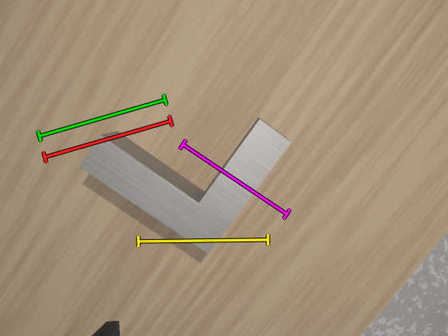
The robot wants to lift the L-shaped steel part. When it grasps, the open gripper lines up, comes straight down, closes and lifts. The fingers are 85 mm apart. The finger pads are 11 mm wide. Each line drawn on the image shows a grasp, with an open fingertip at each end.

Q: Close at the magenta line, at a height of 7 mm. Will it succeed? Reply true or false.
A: true
